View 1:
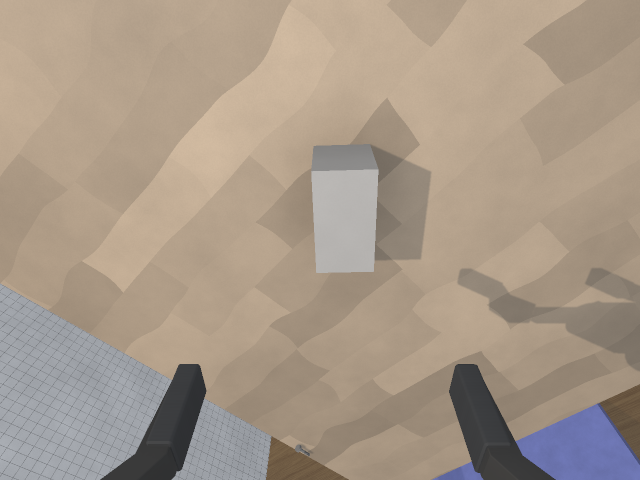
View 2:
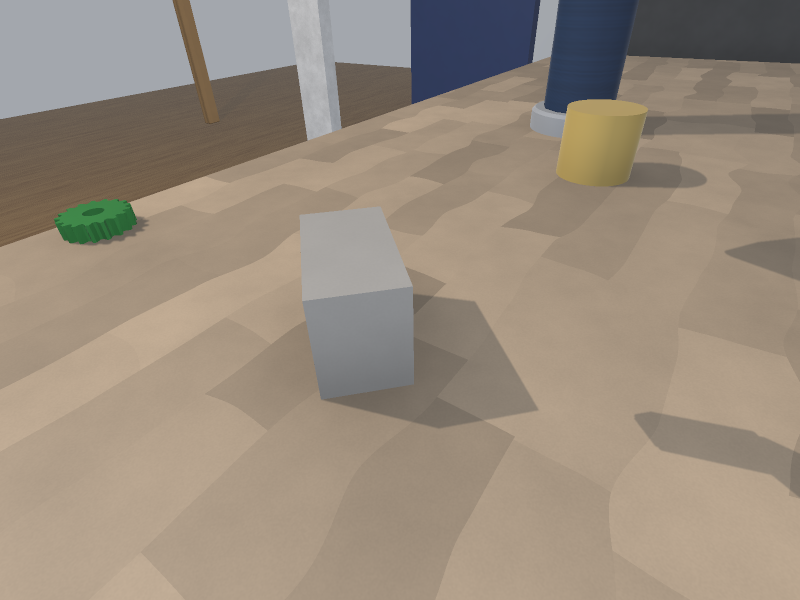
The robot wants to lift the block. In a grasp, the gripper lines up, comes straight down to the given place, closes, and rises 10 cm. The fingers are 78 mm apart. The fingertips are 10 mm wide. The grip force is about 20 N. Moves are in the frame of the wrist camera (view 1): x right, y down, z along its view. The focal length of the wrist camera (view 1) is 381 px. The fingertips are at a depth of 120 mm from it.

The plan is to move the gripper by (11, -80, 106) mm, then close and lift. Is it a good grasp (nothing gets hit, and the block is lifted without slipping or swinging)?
Yes

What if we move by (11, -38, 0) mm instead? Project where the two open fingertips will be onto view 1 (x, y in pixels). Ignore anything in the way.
(238, 258) and (486, 257)

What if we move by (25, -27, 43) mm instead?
(292, 277) and (474, 277)

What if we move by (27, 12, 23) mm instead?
(293, 386) and (501, 386)

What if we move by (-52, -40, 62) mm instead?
(134, 248) and (296, 247)

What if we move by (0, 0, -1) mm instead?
(203, 378) and (452, 378)

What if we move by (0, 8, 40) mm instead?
(233, 362) and (419, 362)

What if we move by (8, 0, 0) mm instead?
(229, 377) and (477, 378)

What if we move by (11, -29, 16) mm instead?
(248, 280) and (467, 279)
